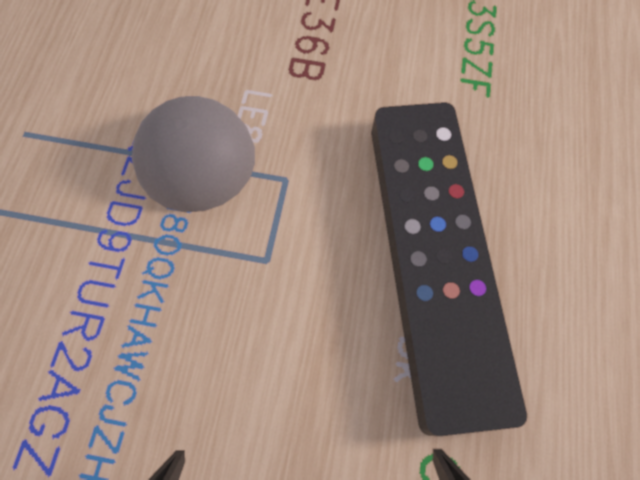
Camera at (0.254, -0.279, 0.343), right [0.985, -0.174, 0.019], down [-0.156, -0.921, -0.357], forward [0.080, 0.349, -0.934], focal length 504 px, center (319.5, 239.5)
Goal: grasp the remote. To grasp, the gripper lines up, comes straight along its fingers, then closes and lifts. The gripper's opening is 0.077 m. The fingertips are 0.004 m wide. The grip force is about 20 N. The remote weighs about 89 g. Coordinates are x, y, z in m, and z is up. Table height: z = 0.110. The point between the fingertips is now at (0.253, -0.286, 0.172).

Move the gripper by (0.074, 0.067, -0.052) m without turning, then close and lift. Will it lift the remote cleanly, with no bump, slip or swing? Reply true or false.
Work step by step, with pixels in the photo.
Open fingertips: (360, 266) and (525, 266)
Their height above the table: 0.010 m
Way in: clear.
The fingers overlap it by 0.009 m from their tips.
Width at the pads: 0.042 m
Once gripped, the pads press on it about 5° from head-on.
Weight: about 89 g
Center of mass: (438, 254)
The pads can hold that.
Answer: true

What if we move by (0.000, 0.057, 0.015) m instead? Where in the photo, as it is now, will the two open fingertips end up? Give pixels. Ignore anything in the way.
(160, 269) and (398, 269)

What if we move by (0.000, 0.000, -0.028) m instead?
(202, 452) and (415, 451)

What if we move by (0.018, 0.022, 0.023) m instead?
(223, 363) and (491, 362)

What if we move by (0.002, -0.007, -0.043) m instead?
(216, 470) and (416, 469)

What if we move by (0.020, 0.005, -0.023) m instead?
(254, 426) and (467, 425)

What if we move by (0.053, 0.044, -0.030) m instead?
(325, 312) and (514, 312)

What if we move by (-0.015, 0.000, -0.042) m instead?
(170, 458) and (370, 457)

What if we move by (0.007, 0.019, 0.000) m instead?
(202, 388) and (438, 387)
